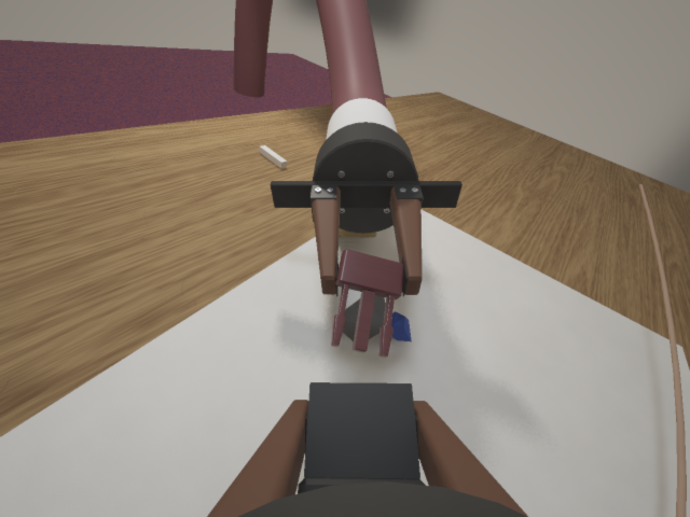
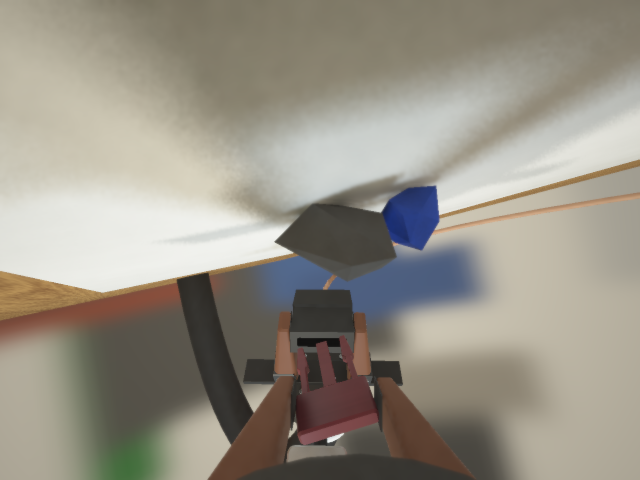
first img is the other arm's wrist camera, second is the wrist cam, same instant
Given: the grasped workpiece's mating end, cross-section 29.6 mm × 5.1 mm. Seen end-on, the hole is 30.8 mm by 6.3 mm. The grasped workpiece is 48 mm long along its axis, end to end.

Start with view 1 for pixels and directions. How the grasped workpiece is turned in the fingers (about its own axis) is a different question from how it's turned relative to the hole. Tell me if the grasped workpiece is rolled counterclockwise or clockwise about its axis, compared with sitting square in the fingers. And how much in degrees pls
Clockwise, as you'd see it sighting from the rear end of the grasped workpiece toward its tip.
13 deg counterclockwise

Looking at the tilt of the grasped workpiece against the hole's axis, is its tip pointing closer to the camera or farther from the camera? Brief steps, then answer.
Tip at (359, 351)
30 mm back along its center line: (368, 290)
If it were straight, that would be at (358, 292)
The difference has a component of 2.5 px closer to the camera
At about 0.84 px/mm, that's 2.5 / 0.84 = 3.0 mm
Its rear end leans asin(3.0 / 30) = 6° that way, so its tip points farther from the camera
Final answer: farther

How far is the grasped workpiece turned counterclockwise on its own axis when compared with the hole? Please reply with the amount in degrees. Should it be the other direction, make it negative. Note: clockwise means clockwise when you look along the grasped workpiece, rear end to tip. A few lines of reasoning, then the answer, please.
Across its tip, its midline runs from (331, 345) to (386, 356)
Matched to the hole, that would run from (331, 346) to (388, 356)
So it's rolled about 14° counterclockwise
Final answer: +14

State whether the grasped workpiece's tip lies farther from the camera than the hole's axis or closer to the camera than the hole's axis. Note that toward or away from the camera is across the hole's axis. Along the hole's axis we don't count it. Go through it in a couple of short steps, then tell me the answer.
View 1: tip at (359, 351), hole at (360, 386)
View 2: tip at (321, 345), hole at (321, 342)
Let g be the gap along the axis, d the offset away from view 1's camera, and s the offset to the right in view 1
s ≈ -0.1 mm
In view 1 it looks 15.0 mm out along the axis: 0.99 g - 0.16 d = 15.0
In view 2 it looks 1.5 mm out along the axis: 0.56 g - 0.83 d + 0.01 s = 1.5
Solving: g = 16.7 mm, d = 9.4 mm
Final answer: farther
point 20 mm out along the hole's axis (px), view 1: (359, 338)
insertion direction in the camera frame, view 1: [-0.01, 0.86, -0.52]
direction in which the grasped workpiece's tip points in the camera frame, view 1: [-0.17, 0.89, -0.41]
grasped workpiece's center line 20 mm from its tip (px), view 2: (327, 373)
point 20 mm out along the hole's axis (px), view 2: (321, 364)
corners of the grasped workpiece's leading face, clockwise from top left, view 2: (297, 348), (344, 334), (345, 341), (299, 355)
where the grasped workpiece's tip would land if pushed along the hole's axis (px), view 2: (322, 328)
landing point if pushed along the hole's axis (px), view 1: (359, 389)
